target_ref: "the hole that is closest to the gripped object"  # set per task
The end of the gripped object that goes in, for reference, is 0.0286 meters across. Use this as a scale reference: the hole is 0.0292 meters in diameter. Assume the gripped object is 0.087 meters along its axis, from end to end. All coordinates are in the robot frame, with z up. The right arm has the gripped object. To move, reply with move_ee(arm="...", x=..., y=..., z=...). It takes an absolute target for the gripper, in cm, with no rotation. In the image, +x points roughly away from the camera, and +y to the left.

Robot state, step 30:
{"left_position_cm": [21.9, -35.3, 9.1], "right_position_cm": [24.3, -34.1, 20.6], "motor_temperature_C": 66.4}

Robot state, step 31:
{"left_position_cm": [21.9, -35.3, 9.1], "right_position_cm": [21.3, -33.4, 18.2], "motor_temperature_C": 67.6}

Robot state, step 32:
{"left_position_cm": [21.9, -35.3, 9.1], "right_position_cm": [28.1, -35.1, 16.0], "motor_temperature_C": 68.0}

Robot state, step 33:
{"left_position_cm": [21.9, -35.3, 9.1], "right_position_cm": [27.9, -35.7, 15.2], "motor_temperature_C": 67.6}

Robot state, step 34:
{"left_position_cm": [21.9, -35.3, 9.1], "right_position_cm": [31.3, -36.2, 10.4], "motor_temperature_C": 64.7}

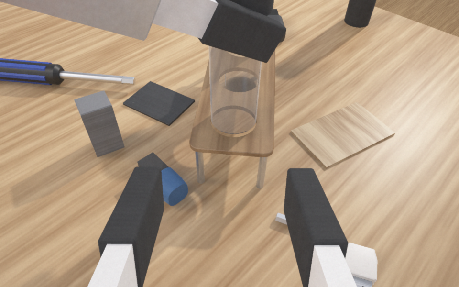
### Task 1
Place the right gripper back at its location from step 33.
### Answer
move_ee(arm="right", x=27.9, y=-35.7, z=15.2)
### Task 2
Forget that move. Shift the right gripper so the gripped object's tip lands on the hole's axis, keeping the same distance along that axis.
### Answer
move_ee(arm="right", x=31.3, y=-36.2, z=10.4)
